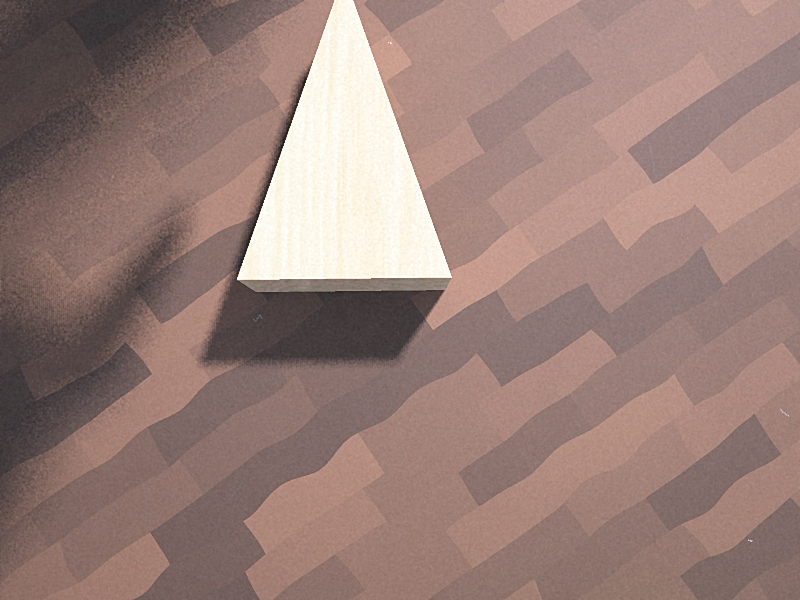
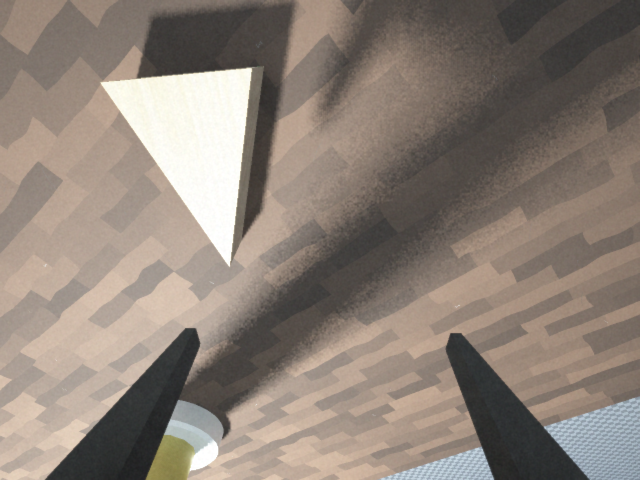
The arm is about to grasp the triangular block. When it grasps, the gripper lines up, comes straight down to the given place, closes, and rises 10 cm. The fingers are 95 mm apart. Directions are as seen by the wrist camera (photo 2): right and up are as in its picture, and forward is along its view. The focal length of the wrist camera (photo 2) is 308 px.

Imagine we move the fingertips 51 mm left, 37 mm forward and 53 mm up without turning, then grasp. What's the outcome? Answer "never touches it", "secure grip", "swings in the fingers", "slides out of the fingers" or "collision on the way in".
secure grip

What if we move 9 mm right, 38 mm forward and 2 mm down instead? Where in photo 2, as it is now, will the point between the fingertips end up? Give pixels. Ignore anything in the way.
(339, 318)

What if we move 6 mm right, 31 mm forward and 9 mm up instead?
(335, 298)

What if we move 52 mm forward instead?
(321, 308)

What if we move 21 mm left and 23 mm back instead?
(254, 361)

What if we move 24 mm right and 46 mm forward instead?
(366, 310)

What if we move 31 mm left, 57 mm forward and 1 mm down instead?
(266, 307)

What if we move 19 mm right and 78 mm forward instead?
(350, 299)

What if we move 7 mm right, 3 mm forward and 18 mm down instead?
(339, 383)
